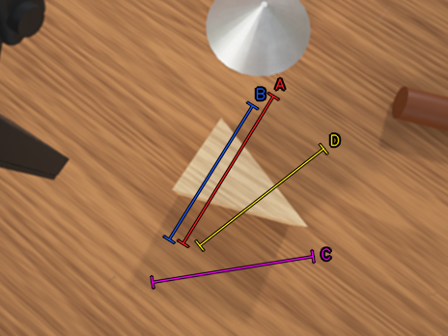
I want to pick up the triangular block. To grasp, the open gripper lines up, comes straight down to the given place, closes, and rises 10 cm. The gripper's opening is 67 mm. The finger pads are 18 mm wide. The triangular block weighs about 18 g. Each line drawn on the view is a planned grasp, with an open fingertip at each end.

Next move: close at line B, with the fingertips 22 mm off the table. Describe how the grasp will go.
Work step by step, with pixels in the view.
Open fingertips: [169, 239] and [252, 105]
Way in: clear.
The fingers overlap it by 12 mm from their tips.
Width at the pads: 34 mm
Once gripped, the pads press on it head-on.
Weight: about 18 g
Center of mass: [230, 180], 11 mm horizontally from the middle of where it's gripped
The pads can hold that.
Answer: It's held firmly, and lifts cleanly.
